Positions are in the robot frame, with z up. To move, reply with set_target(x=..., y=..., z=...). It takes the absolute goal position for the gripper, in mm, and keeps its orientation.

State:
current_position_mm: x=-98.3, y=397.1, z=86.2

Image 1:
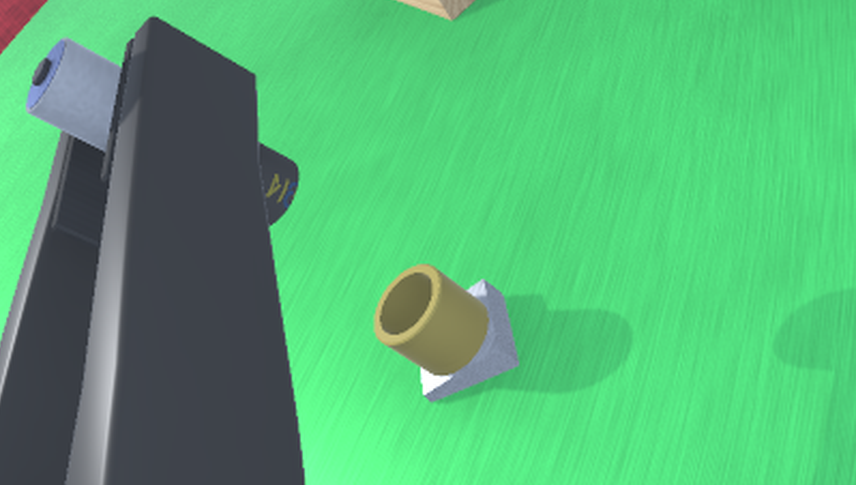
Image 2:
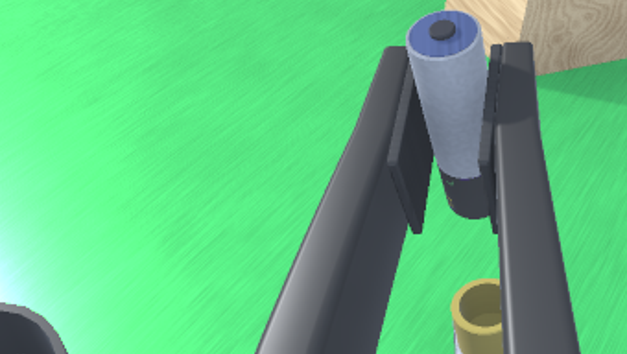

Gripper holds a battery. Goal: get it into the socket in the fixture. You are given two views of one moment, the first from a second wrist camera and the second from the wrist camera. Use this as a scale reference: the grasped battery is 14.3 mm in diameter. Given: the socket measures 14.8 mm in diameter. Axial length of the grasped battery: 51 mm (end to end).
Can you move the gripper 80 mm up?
set_target(x=-98.3, y=397.1, z=166.2)
